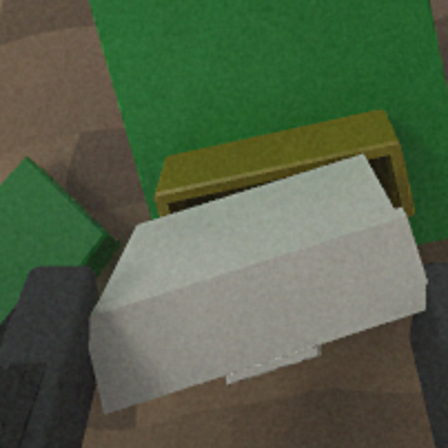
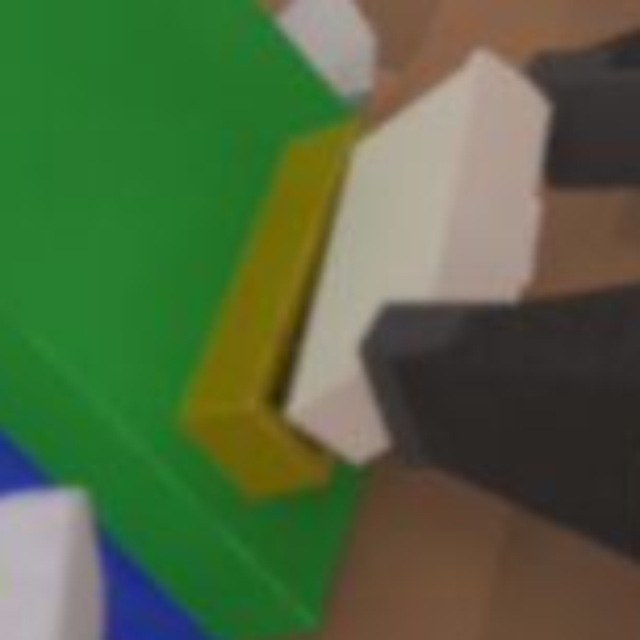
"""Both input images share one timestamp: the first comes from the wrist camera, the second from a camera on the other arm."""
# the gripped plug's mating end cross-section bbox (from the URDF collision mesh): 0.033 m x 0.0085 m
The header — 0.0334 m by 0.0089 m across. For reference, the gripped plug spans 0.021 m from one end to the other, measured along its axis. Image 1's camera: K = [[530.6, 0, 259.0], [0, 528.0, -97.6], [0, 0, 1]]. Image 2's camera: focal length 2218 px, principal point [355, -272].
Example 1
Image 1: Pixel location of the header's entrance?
[285, 206]
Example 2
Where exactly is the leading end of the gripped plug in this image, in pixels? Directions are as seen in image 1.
[259, 219]
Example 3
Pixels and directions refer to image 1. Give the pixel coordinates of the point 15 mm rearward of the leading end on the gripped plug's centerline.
[259, 281]
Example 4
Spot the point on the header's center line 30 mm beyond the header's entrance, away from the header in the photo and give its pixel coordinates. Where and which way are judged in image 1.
[301, 435]
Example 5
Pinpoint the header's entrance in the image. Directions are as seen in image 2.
[343, 291]
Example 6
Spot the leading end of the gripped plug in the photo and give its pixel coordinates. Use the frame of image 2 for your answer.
[354, 297]
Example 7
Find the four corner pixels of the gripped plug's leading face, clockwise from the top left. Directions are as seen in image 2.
[352, 146], [415, 191], [355, 465], [284, 418]
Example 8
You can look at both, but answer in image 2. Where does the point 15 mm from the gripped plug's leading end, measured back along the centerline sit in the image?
[453, 233]
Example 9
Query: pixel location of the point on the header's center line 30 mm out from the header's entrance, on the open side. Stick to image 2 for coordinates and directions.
[594, 225]
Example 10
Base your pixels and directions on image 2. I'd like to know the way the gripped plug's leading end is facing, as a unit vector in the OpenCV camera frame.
[-0.62, 0.54, 0.57]
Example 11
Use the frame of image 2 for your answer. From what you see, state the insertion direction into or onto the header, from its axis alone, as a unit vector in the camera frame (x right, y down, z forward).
[-0.77, 0.34, 0.53]
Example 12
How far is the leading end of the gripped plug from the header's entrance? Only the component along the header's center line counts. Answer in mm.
4 mm
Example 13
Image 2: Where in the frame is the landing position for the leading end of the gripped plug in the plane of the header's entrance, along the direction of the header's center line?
[322, 305]
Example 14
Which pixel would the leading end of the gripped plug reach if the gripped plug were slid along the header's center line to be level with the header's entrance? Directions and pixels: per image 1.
[259, 199]
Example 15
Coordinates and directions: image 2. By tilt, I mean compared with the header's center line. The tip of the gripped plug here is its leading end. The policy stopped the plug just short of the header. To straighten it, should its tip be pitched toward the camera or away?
Its tip should be pitched toward the camera.
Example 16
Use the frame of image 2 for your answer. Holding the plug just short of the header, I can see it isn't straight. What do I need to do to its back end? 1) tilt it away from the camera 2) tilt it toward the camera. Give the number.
1
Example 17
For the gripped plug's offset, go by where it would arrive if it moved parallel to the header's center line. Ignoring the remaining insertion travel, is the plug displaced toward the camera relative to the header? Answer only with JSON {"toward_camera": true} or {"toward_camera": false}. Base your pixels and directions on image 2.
{"toward_camera": true}
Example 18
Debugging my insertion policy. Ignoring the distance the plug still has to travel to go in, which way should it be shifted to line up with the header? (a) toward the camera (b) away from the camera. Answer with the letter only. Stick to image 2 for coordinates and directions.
b
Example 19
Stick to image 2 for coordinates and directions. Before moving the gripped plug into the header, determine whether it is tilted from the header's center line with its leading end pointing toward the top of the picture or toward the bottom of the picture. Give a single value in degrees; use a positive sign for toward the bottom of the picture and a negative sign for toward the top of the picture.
13
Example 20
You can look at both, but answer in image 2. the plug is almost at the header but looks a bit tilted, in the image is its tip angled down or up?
its tip is angled down.
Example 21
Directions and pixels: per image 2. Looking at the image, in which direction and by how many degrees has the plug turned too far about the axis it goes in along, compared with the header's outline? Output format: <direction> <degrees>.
counterclockwise 3
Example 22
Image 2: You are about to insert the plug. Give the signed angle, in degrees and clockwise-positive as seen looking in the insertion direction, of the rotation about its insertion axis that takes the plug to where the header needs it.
+3°
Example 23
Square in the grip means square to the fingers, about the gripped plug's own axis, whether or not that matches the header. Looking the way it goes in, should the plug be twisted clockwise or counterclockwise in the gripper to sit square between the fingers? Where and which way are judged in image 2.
It should be twisted clockwise in the gripper.
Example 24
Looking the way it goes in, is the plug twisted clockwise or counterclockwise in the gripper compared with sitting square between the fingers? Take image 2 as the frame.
It's twisted counterclockwise in the gripper.
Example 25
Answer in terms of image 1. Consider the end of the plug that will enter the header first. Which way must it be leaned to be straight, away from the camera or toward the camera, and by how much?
Toward the camera, 15°
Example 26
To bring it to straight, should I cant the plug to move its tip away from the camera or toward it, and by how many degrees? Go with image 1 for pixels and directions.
Tip toward the camera, 15°
